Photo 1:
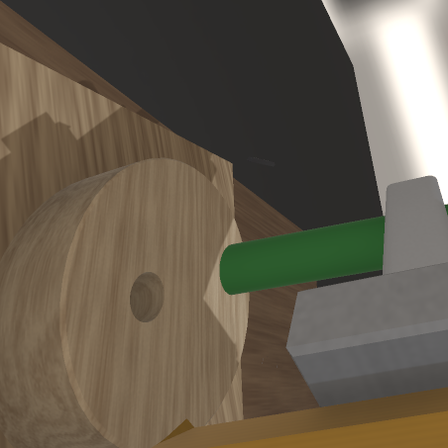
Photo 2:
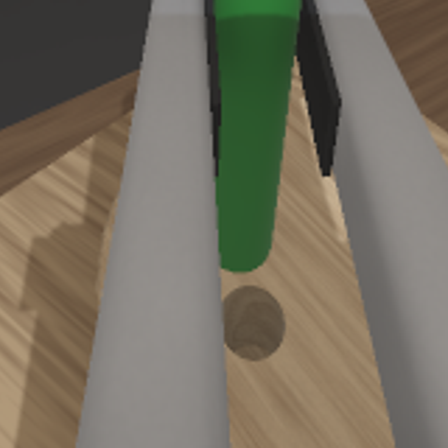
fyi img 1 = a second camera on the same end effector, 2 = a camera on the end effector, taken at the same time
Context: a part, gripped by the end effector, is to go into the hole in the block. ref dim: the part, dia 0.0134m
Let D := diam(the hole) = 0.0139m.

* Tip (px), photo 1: (232, 268)
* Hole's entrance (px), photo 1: (147, 296)
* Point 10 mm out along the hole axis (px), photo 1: (178, 287)
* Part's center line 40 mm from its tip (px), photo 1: (367, 244)
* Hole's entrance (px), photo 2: (251, 321)
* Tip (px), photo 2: (236, 234)
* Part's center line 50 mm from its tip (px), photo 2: (252, 42)
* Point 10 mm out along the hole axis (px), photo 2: (251, 290)
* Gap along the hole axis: 29.7 mm
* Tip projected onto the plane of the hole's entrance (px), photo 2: (239, 331)
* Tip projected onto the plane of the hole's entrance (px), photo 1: (140, 295)
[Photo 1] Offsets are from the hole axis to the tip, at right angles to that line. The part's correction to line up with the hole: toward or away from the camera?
Away
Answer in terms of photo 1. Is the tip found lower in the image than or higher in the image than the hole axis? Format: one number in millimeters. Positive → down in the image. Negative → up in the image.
-0.9
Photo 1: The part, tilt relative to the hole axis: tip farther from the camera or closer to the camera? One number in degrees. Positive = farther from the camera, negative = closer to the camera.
0
